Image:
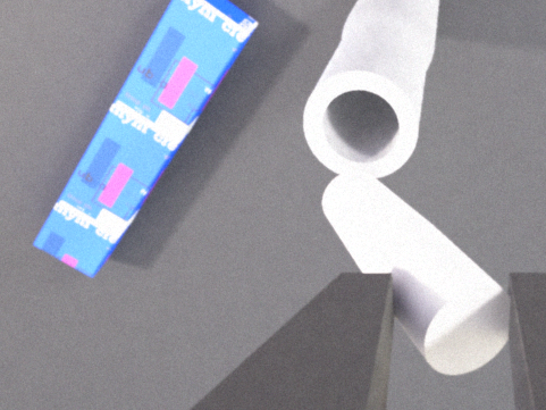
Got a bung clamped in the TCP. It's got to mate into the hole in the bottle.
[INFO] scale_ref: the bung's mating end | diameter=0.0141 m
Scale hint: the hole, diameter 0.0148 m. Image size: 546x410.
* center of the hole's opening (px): [360, 127]
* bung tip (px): [351, 198]
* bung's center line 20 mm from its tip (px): [395, 247]
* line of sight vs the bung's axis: 33°
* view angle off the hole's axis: 22°
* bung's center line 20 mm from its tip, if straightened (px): [336, 252]
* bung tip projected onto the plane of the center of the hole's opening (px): [355, 186]
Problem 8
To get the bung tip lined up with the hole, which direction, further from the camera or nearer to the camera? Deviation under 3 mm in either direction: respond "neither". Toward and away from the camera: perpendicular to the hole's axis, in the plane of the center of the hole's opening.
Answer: nearer
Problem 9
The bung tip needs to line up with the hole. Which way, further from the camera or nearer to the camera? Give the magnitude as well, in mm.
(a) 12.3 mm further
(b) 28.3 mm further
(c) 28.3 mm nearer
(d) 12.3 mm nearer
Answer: d
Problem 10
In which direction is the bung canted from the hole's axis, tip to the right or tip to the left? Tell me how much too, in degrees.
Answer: 28° left
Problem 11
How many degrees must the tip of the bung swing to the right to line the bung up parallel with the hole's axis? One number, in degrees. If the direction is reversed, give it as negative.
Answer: 28
